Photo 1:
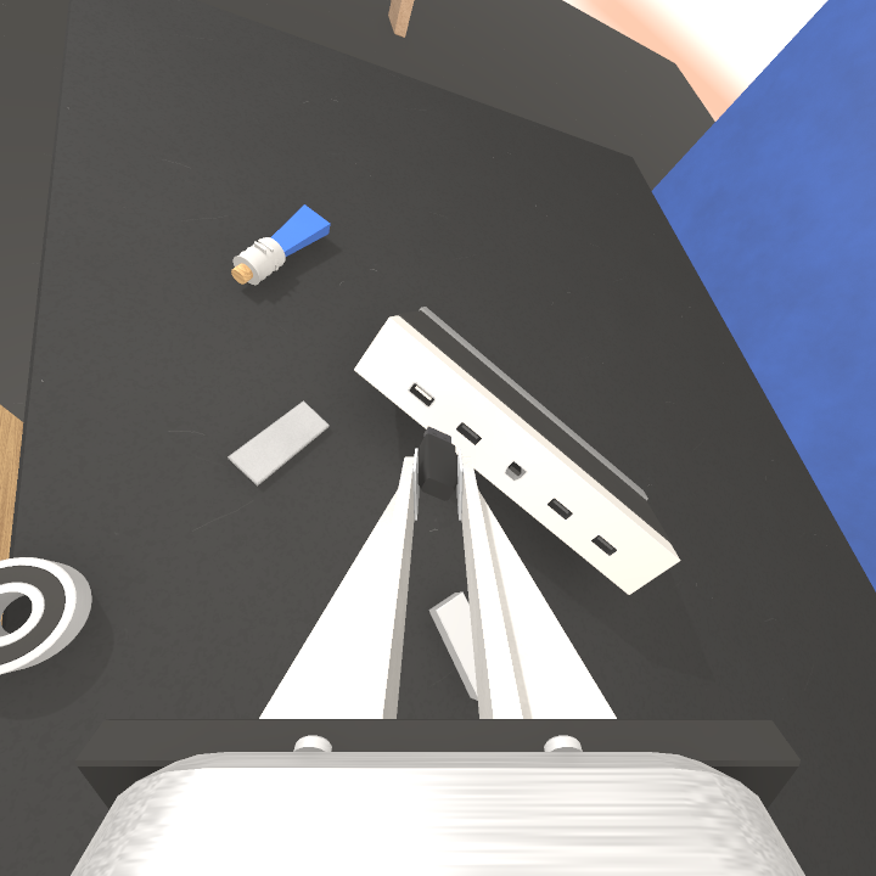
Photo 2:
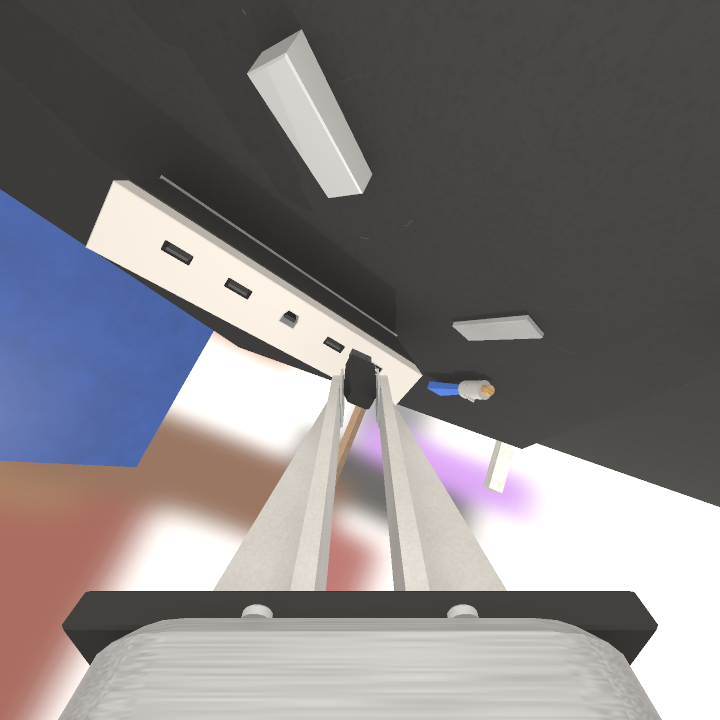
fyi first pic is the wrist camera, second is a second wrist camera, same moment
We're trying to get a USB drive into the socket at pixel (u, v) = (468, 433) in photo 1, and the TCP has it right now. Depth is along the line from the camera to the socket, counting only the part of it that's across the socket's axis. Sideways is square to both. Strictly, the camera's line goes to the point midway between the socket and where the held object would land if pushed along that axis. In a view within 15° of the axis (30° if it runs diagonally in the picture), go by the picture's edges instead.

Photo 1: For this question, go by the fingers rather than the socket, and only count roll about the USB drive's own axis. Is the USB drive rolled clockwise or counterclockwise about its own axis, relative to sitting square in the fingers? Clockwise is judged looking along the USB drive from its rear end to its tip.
Clockwise
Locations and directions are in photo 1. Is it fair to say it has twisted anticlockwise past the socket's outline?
Yes
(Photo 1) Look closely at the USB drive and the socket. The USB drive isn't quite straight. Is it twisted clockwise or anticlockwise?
anticlockwise
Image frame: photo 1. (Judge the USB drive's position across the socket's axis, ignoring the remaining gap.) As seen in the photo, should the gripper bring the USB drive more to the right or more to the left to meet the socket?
It should bring it more to the right.
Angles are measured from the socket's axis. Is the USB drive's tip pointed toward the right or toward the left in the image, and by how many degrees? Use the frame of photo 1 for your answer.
Toward the left, 13°
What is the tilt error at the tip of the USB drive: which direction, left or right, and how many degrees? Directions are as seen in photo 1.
Left, 13°
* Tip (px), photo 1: (437, 434)
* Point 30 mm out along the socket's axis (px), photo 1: (459, 457)
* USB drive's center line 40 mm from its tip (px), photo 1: (437, 479)
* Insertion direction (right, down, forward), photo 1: [0.20, -0.34, 0.92]
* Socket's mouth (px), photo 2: (334, 344)
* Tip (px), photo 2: (360, 355)
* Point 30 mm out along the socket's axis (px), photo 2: (342, 371)
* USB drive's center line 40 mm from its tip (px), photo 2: (360, 392)
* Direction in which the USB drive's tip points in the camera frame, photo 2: [0.00, -0.43, 0.90]
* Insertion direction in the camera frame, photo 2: [-0.20, -0.49, 0.85]
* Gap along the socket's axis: 11.3 mm
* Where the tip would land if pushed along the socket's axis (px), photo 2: (356, 346)
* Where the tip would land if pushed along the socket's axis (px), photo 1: (442, 427)
